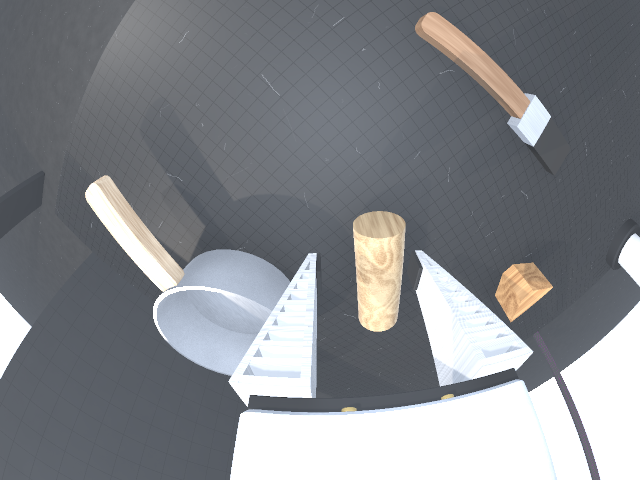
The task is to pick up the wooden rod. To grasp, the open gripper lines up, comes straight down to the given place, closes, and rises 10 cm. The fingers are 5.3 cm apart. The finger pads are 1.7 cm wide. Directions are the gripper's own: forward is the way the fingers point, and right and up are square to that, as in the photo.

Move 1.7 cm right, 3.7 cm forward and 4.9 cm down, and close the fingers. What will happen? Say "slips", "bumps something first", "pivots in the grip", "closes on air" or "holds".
holds

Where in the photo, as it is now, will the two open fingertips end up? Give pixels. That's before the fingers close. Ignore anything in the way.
[344, 282] and [406, 279]

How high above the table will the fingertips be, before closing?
2.0 cm

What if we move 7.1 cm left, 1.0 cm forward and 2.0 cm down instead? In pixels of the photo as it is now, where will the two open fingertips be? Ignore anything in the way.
[221, 277] and [294, 278]

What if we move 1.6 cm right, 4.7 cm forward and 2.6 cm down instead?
[341, 252] and [405, 250]

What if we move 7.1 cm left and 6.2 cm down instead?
[232, 326] and [299, 328]

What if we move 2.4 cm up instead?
[319, 229] and [415, 227]
